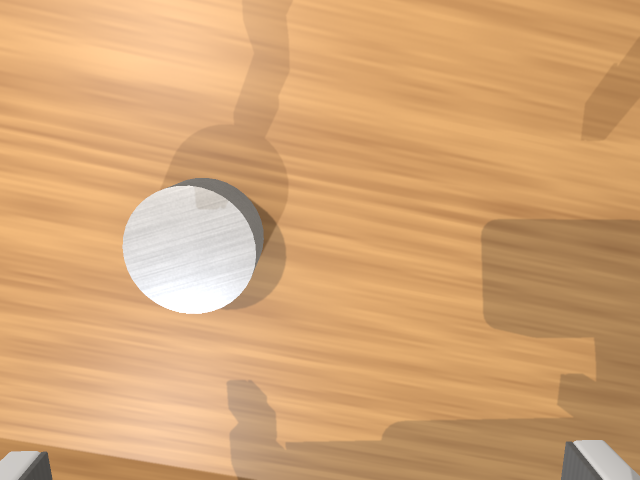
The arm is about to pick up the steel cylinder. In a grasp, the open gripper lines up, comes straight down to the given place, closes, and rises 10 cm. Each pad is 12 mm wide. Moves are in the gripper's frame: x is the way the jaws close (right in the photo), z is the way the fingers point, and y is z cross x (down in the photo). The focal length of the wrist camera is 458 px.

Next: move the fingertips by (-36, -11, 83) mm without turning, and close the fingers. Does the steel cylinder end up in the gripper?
No

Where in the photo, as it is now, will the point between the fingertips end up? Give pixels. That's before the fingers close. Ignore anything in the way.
(217, 290)
